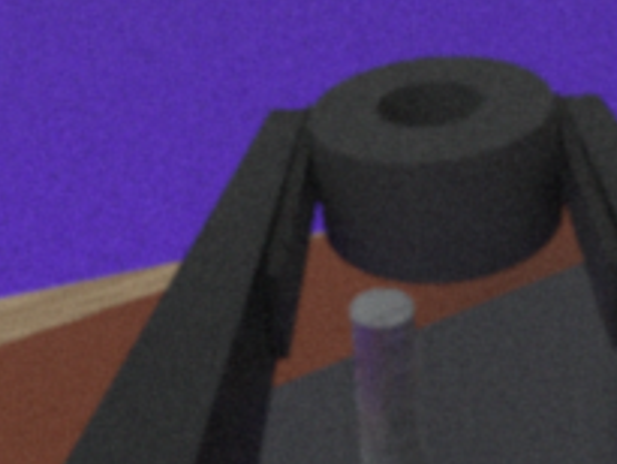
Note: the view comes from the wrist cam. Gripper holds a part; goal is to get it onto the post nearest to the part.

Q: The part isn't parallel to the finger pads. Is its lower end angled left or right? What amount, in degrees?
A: 3 degrees right
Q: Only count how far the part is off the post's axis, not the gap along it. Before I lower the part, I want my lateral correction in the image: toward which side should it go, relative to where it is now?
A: The left.
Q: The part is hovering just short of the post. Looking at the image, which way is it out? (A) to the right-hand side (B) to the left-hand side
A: A
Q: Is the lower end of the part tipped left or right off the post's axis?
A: right
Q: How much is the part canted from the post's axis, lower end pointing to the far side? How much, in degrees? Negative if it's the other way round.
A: 1
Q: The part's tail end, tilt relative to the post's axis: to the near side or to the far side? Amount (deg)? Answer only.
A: 1 degree to the near side
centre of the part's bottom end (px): [442, 212]
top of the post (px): [382, 307]
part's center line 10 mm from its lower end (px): [434, 141]
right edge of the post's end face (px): [413, 305]
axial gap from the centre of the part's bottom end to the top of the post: 12.5 mm
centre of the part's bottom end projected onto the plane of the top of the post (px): [448, 301]
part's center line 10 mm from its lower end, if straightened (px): [438, 139]
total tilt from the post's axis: 3 degrees
